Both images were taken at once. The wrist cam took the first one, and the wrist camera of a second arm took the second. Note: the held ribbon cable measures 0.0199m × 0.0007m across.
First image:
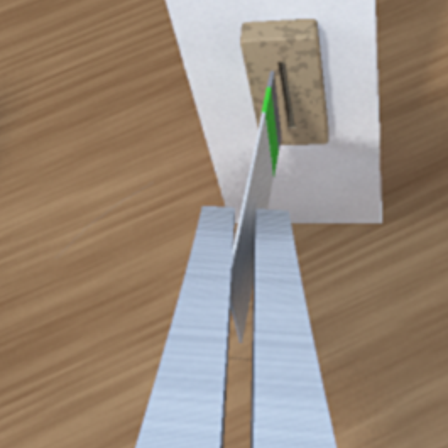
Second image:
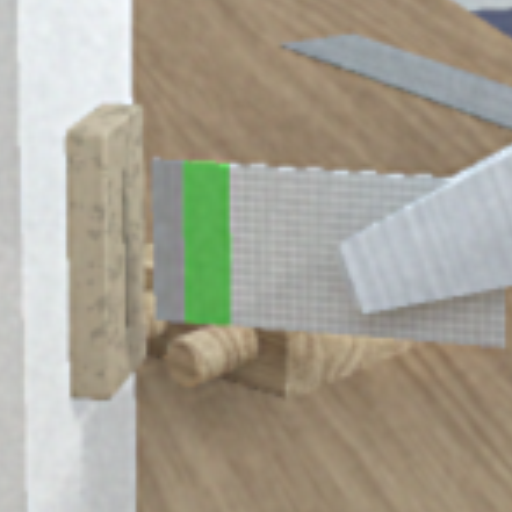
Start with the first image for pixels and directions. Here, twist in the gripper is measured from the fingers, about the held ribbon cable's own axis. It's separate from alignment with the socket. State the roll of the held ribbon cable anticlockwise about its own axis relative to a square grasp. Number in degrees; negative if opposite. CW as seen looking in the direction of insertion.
7
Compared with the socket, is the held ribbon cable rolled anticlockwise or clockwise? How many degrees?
2° clockwise
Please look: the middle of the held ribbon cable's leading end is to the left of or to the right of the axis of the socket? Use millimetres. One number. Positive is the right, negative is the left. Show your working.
Tip at [276, 105], socket at [286, 96]
Gap along the axis ≈ 4.0 mm
Pushed straight in, it lands at [277, 90]
Its miss has a component of 9.9 px to the left
Scale that way ≈ 5.03 px/mm
Offset = 9.9 / 5.03 = 2.0 mm
Answer: -2.0
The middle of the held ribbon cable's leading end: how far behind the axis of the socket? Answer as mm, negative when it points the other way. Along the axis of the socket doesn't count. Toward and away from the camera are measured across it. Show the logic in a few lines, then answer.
The first image: tip at [276, 105], socket at [286, 96]
The second image: tip at [154, 239], socket at [127, 250]
Let g be the gap along the axis, d the offset away from the first image's camera, and s the offset to the right in the first image
s ≈ -2.0 mm
In the first image it looks 1.8 mm out along the axis: 0.77 g + 0.64 d + 0.01 s = 1.8
In the second image it looks -1.5 mm across the axis (down is positive): 0.98 d - 0.2 s = -1.5
Solving: g = 4.0 mm, d = -1.9 mm
Answer: -1.9
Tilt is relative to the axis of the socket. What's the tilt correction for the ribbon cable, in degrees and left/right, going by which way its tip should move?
7° left
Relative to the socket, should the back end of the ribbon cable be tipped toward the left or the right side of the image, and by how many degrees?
Toward the right side, 7 degrees
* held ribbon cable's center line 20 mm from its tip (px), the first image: [259, 190]
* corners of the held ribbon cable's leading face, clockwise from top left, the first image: [270, 71], [274, 71], [281, 136], [278, 136]
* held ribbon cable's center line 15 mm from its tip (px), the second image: [270, 248]
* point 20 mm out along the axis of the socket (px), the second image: [287, 260]
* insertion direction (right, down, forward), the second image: [-0.99, -0.04, 0.11]
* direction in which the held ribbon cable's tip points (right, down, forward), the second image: [-0.97, -0.04, 0.22]
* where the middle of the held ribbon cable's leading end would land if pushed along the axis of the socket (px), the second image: [122, 237]
